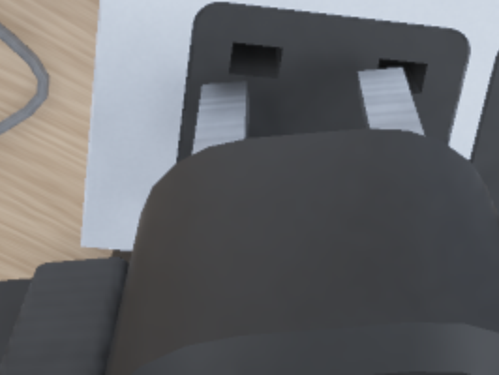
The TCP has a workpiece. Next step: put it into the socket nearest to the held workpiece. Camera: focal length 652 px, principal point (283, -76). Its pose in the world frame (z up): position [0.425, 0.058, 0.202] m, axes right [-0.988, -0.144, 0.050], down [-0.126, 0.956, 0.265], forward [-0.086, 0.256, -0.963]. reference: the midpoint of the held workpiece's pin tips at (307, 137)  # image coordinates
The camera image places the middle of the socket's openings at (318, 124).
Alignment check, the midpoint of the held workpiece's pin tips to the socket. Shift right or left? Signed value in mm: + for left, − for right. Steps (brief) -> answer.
Tip at (307, 137), socket at (318, 124)
Gap along the axis ≈ 2.9 mm
Pushed straight in, it lands at (305, 127)
Its miss has a component of 13.1 px left
Scale that way ≈ 6.54 px/mm
Offset = 13.1 / 6.54 = 2.0 mm
=> -2.0

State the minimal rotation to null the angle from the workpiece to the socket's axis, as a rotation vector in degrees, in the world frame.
[8, 0, 0]

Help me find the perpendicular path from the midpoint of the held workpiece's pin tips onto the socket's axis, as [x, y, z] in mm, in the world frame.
[-1.9, -0.7, 0.0]

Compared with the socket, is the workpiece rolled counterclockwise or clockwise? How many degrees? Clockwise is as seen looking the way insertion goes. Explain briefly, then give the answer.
Across its tip, its midline runs from (212, 145) to (402, 130)
Matched to the socket, that would run from (212, 128) to (400, 147)
So it's rolled about 13° counterclockwise
=> 13° counterclockwise

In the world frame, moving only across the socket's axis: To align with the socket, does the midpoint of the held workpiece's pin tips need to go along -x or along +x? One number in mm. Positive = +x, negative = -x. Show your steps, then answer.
Move right ≈ 2.0 mm, along [-0.96, -0.30, 0.00]
Move to the far side ≈ -0.1 mm, along [-0.30, 0.96, 0.00]
x: 2.0 × -0.96 + -0.1 × -0.3 = -1.9 mm
=> -1.9

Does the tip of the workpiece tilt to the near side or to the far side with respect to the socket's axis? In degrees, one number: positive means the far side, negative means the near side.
-7

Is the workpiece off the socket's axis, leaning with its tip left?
no

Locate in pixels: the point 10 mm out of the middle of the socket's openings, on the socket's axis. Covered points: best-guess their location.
(326, 165)

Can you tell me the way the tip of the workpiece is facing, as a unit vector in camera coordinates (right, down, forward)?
[-0.03, -0.39, 0.92]

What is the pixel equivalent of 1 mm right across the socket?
6.5

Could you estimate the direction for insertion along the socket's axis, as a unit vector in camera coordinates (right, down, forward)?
[-0.05, -0.27, 0.96]
